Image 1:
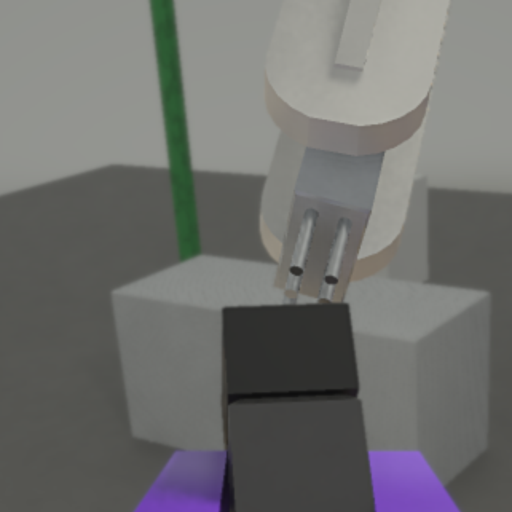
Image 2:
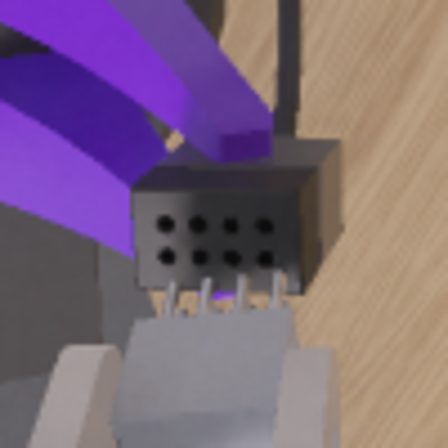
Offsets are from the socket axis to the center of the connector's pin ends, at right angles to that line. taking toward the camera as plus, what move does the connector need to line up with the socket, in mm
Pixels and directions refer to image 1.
+3.7 mm
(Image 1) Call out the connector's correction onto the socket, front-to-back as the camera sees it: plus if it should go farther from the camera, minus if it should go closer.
-3.7 mm
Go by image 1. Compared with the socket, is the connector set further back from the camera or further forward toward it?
Further back
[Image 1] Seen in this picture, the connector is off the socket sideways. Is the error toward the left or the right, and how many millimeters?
Toward the right, 2.9 mm
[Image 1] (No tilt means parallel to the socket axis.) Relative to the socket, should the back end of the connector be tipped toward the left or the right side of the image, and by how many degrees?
Toward the left side, 16 degrees
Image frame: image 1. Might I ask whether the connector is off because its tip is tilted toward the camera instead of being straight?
Yes
